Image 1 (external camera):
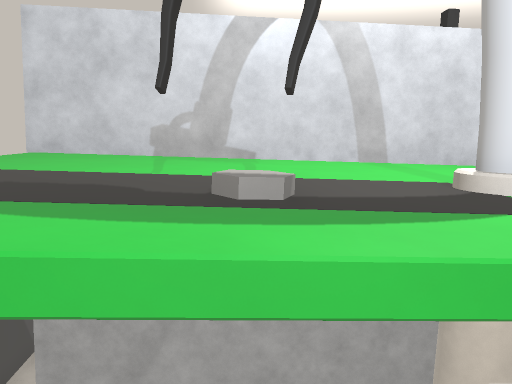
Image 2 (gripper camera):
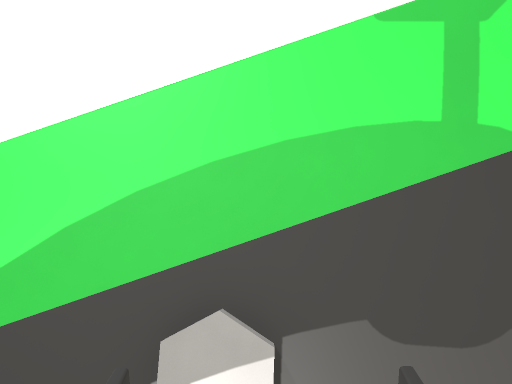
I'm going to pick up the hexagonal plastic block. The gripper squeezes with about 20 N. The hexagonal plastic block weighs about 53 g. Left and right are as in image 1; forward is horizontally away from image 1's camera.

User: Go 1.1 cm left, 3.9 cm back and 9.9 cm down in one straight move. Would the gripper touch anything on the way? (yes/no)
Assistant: yes
